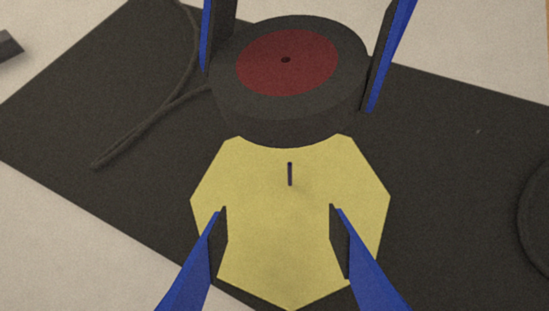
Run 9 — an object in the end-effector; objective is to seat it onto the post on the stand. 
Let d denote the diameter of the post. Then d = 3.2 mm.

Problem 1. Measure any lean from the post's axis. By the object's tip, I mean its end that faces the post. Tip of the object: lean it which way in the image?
Left

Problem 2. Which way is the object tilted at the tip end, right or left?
Right

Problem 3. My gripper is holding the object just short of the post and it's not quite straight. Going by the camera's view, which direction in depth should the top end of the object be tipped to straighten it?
Toward the camera

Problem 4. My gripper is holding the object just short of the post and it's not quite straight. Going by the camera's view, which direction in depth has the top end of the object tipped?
Away from the camera

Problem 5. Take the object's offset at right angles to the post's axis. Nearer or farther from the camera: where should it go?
nearer

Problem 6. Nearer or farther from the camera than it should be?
farther
